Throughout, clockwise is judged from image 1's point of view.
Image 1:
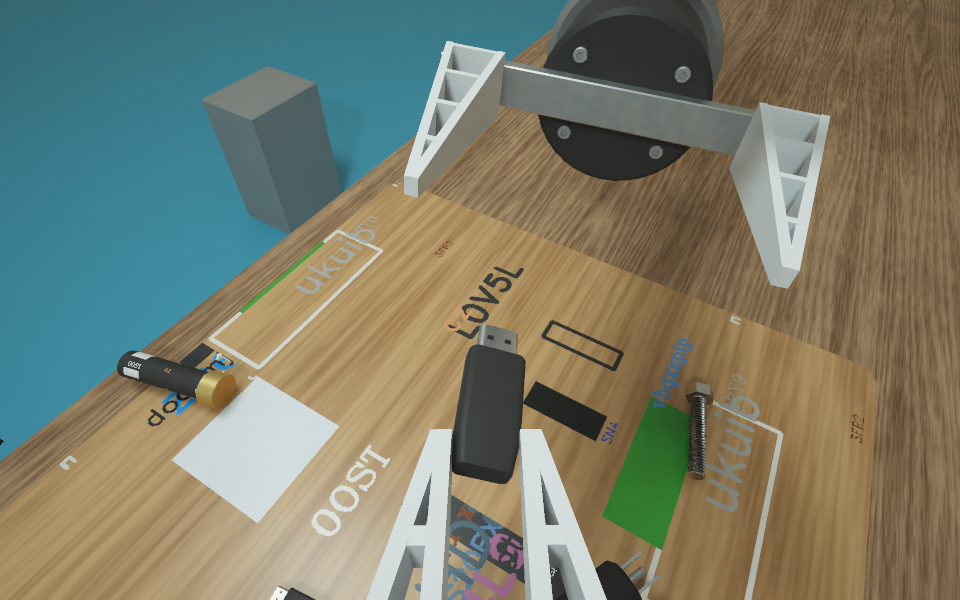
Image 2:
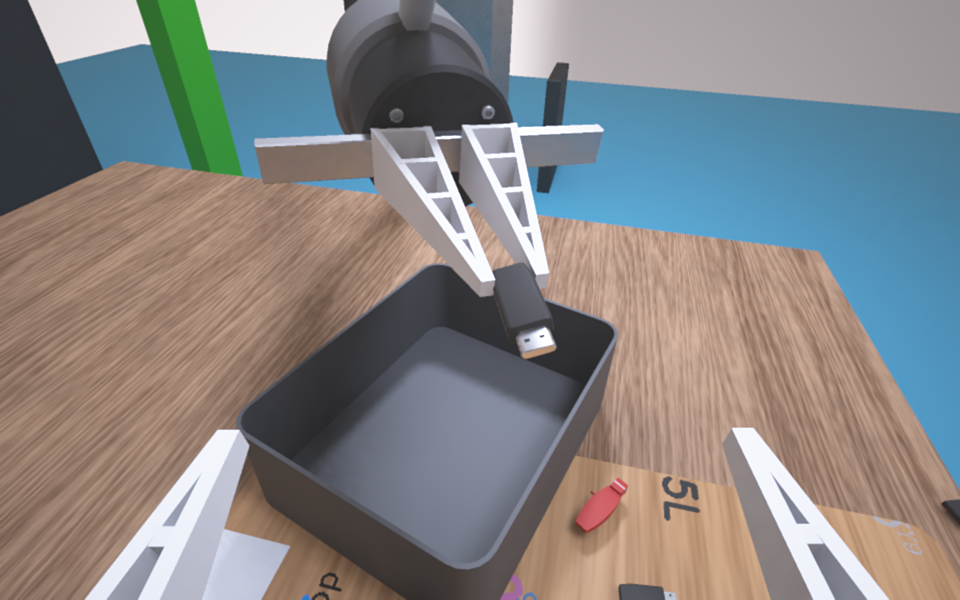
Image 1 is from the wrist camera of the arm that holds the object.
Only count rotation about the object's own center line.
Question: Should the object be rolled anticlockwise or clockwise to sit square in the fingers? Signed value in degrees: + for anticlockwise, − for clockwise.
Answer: +15.5
